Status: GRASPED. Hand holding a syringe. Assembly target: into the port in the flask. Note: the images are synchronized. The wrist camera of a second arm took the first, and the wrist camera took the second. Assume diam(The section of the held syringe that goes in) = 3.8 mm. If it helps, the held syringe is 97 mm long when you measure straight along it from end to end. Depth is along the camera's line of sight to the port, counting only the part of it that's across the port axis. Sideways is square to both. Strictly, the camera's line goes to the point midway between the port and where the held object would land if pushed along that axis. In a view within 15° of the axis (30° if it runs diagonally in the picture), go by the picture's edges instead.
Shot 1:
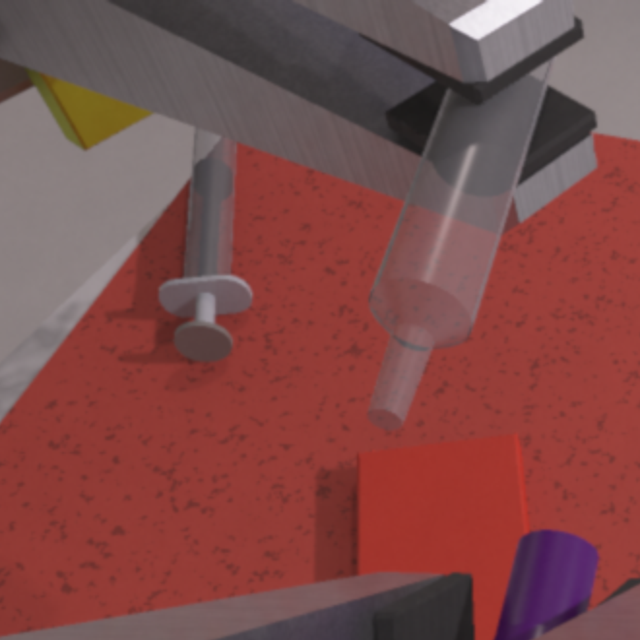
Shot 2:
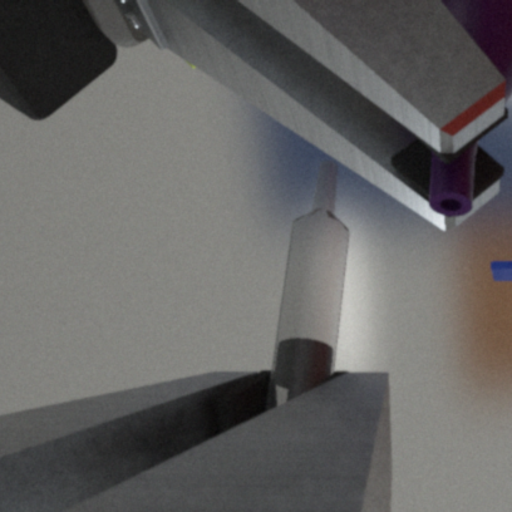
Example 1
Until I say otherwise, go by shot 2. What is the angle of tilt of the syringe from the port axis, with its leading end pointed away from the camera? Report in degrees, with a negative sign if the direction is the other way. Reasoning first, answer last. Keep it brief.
Leading end at (329, 165)
30 mm back along its center line: (309, 319)
If it were straight, that would be at (309, 319)
The difference has a component of 0.0 px away from the camera
At about 2.48 px/mm, that's 0.0 / 2.48 = 0.0 mm
Its tail end leans asin(0.0 / 30) = 0° that way
Final answer: 0

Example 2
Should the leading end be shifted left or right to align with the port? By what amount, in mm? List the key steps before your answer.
Leading end at (329, 165), port at (450, 204)
Gap along the axis ≈ 0.2 mm
Pushed straight in, it lands at (329, 165)
Its miss has a component of 124.5 px left
Scale that way ≈ 5.53 px/mm
Offset = 124.5 / 5.53 = 22.5 mm
Final answer: Right, 22.5 mm

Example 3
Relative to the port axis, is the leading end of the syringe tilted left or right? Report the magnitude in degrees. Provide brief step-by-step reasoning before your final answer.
Leading end at (329, 165)
30 mm back along its center line: (309, 319)
If it were straight, that would be at (309, 319)
The difference has a component of 0.0 px left
At about 6.37 px/mm, that's 0.0 / 6.37 = 0.0 mm
Its tail end leans asin(0.0 / 30) = 0° that way
Final answer: 0°

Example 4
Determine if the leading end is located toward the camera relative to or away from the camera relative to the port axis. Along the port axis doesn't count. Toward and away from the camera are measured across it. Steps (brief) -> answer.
Shot 2: leading end at (329, 165), port at (450, 204)
Shot 1: leading end at (384, 419), port at (558, 552)
Let g be the gap along the axis, d the offset away from shot 2's camera, and s the offset to the right in shot 2
s ≈ -22.5 mm
In shot 2 it looks -5.1 mm out along the axis: 0.84 g + 0.54 d + 0.05 s = -5.1
In shot 1 it looks -17.3 mm across the axis (right is positive): 0.89 d + 0.46 s = -17.3
Solving: g = 0.3 mm, d = -7.8 mm
Final answer: Toward
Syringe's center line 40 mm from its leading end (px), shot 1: (482, 134)
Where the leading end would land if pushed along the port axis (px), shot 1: (384, 420)

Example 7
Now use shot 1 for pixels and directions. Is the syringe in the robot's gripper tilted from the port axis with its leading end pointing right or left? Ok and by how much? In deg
0°

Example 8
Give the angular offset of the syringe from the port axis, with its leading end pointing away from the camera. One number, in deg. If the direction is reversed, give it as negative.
0
